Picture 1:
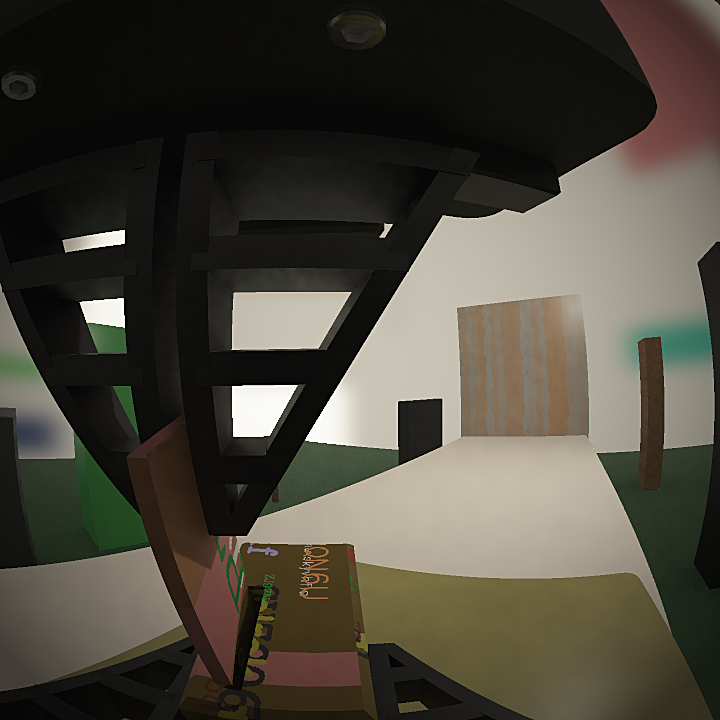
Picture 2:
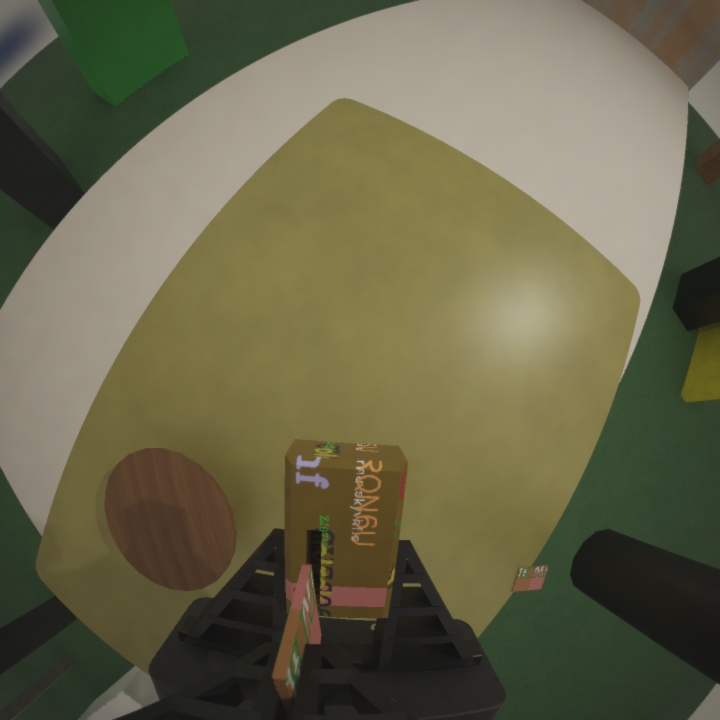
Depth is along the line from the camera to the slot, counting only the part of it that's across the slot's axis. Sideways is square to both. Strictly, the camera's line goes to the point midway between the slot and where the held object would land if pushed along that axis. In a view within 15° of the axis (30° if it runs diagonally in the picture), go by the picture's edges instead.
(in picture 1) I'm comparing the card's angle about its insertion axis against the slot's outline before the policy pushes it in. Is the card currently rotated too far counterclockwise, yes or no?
Yes.

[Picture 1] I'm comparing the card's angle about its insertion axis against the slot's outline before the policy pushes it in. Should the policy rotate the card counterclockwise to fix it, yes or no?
No.

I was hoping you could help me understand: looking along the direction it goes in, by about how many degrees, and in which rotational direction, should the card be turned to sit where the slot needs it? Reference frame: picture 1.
6° clockwise

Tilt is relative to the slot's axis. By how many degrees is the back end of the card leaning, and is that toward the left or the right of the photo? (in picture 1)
2°, toward the left.

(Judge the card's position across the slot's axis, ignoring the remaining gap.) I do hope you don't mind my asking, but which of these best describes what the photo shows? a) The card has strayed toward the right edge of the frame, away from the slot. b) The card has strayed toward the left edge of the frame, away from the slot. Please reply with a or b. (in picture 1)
b

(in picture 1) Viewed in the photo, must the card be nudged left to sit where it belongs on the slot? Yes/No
No

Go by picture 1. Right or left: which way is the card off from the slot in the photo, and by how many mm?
Left, 1.4 mm

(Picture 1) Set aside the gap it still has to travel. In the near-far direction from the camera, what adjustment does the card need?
Move it farther from the camera.
